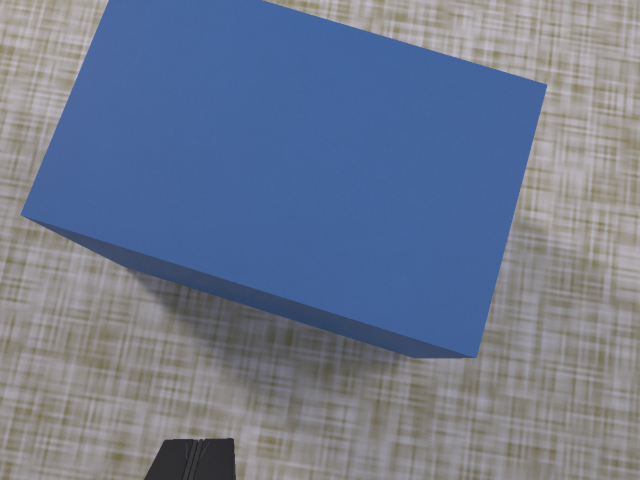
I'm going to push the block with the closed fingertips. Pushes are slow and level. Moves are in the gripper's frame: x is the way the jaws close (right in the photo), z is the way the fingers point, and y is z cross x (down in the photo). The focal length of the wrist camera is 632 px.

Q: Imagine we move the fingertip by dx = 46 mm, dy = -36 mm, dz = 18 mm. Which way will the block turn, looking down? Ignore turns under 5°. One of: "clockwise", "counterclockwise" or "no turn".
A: counterclockwise

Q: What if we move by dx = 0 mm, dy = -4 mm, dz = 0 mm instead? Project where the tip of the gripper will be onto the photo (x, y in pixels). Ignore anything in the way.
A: [199, 453]
